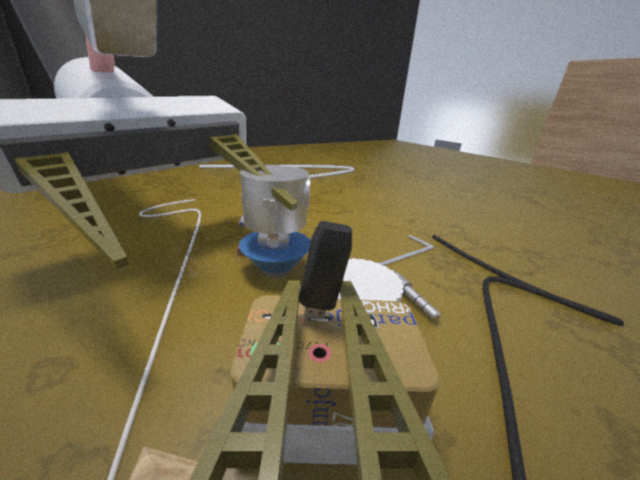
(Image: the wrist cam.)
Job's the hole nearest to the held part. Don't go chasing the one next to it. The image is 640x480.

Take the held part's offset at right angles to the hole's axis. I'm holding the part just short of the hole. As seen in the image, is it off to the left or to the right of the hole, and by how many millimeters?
To the left, 2.4 mm
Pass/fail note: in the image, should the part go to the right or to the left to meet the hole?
To the right
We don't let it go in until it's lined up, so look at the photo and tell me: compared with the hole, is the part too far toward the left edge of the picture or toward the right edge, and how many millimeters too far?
Toward the left edge, 2.4 mm
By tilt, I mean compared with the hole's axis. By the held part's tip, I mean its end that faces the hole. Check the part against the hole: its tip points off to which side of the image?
Left
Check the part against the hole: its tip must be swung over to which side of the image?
Right
